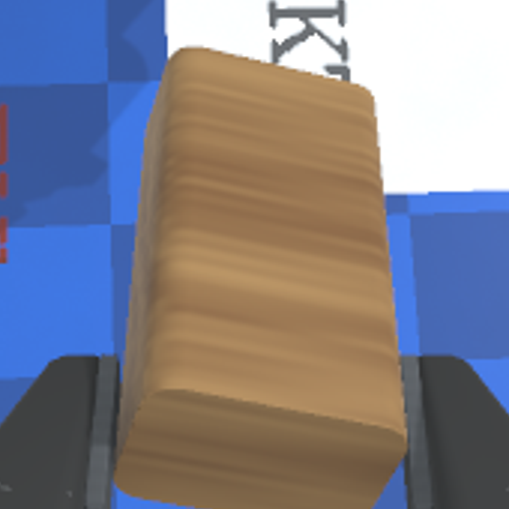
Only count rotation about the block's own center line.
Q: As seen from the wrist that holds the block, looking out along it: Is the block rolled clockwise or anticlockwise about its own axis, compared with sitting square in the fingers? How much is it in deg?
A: 17 degrees clockwise
